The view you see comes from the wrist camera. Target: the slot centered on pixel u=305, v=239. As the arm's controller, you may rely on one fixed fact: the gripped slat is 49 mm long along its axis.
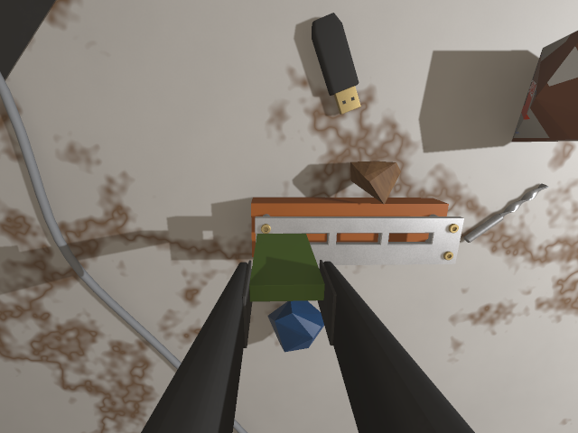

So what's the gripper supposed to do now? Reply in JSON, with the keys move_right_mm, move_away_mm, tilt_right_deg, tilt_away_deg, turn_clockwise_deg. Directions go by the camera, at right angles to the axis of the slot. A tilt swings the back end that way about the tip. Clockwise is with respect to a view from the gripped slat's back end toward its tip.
{"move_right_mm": 11.9, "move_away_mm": 7.0, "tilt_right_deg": 0, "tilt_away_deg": 0, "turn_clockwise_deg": 0}
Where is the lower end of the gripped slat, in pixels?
(281, 239)
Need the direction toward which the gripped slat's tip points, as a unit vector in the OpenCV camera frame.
[-0.06, -0.27, 0.96]
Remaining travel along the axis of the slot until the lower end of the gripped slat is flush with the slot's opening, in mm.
10.5 mm
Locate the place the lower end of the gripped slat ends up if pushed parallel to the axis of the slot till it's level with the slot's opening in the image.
(280, 232)
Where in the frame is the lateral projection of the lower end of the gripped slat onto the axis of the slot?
(308, 246)
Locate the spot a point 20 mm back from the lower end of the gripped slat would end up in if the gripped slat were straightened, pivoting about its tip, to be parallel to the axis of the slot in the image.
(283, 255)
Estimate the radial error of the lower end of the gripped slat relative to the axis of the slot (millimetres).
13.8
